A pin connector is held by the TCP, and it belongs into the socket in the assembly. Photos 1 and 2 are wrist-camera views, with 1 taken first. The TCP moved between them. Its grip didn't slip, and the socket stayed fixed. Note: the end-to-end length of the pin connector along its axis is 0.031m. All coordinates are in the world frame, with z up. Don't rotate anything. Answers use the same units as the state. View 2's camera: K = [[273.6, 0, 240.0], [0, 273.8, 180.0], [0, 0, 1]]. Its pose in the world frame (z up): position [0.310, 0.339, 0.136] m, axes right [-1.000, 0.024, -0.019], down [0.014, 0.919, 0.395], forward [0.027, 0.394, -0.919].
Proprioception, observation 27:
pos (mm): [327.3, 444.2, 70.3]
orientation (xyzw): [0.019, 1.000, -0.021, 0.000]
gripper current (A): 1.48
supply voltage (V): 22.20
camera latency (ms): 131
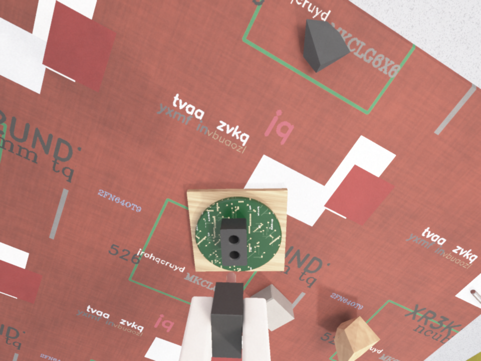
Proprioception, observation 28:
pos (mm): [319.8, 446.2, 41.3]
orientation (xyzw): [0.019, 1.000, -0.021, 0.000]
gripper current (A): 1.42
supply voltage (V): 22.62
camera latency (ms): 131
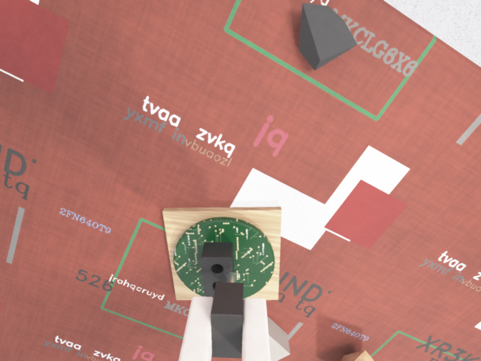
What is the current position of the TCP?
[319.8, 446.2, 41.3]

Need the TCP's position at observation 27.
[327.3, 444.2, 70.3]

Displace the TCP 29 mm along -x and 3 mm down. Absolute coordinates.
[290.8, 446.2, 38.3]
